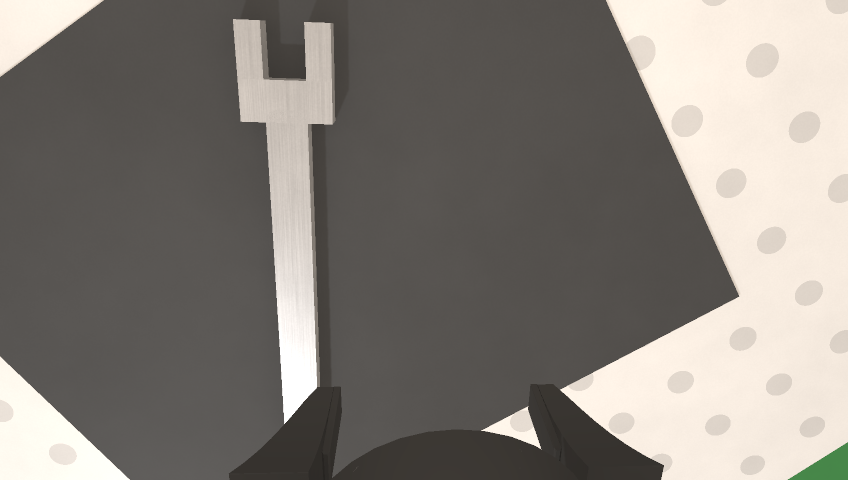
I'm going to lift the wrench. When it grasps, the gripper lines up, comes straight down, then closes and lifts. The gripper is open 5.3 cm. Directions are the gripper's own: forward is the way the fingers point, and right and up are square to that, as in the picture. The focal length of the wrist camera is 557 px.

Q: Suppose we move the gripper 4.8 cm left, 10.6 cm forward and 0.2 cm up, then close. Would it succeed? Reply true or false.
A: true

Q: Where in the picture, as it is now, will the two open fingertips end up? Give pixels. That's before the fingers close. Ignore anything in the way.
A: [258, 252] and [374, 252]
